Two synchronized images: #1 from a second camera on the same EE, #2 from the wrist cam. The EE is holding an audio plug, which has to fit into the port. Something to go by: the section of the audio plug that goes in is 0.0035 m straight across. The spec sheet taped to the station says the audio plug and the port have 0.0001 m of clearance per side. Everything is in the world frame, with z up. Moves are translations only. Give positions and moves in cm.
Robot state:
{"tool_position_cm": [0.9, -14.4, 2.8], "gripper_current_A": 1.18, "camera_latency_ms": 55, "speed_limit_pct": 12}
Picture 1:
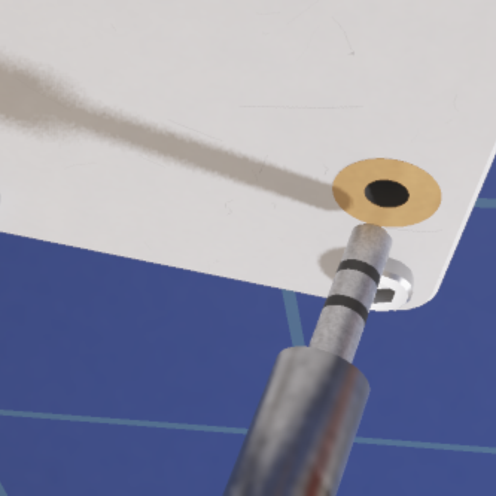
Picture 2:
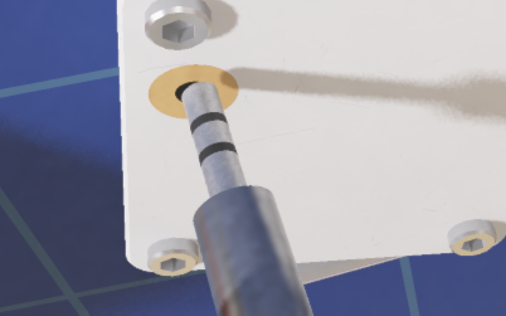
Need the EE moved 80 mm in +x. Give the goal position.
[8.9, -14.4, 2.8]
